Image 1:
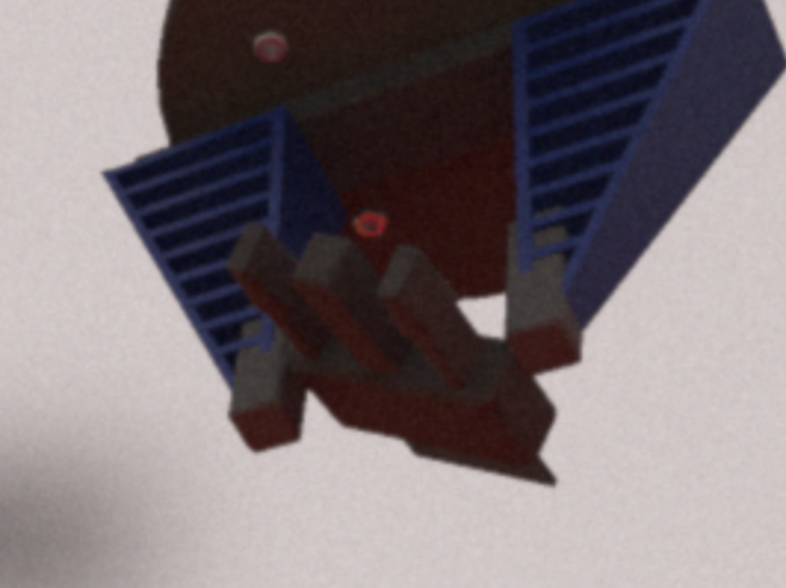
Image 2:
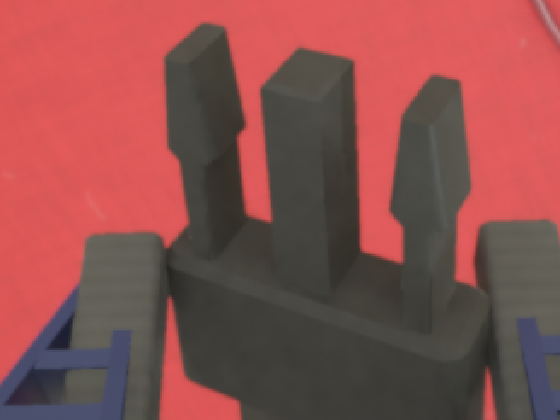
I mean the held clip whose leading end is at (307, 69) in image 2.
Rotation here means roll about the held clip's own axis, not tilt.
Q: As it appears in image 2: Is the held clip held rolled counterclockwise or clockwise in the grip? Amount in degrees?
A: clockwise, 28°
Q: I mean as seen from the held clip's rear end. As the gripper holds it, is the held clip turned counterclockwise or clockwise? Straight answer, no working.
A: counterclockwise
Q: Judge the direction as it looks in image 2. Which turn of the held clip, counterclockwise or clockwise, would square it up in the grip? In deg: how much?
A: counterclockwise, 28°
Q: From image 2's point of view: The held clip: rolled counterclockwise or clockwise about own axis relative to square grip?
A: clockwise
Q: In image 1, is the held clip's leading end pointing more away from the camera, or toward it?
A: toward
